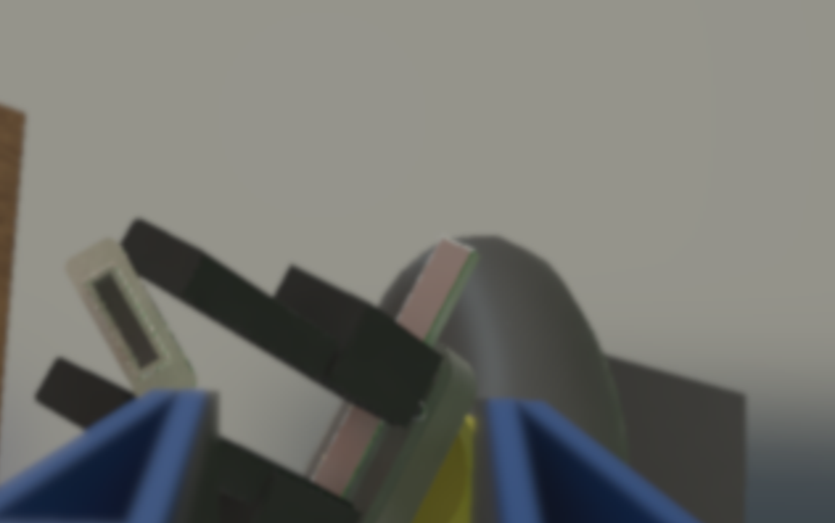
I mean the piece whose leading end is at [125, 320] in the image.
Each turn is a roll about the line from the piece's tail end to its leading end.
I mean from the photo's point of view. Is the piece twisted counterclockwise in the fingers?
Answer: No

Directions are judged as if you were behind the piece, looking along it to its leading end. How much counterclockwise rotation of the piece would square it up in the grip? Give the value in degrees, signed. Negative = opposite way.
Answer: -31

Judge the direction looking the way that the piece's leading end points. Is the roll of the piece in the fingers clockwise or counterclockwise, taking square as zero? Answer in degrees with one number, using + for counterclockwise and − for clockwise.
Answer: +31
